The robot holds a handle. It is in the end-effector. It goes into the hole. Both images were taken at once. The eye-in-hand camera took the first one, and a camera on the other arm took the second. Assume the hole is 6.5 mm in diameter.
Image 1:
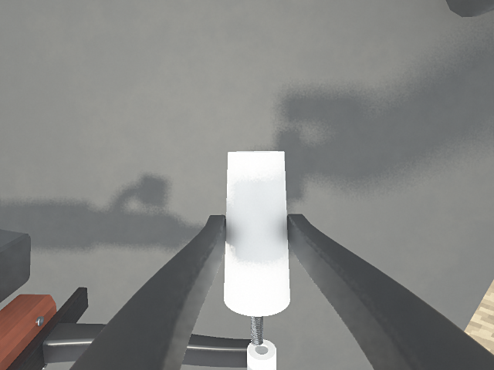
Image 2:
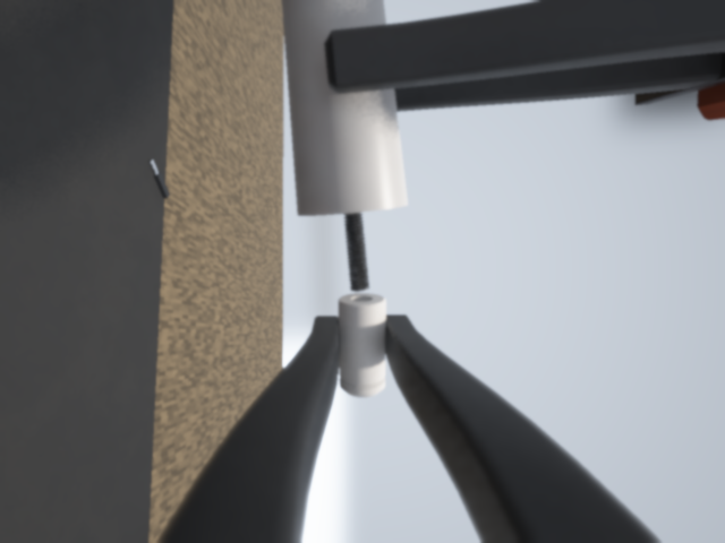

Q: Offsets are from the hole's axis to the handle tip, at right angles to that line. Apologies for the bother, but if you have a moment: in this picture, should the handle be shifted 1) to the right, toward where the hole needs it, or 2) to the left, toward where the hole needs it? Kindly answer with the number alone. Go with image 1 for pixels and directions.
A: 1
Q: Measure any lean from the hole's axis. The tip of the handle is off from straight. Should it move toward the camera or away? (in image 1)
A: away
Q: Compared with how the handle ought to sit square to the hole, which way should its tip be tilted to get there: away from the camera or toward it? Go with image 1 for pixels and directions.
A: Away from the camera
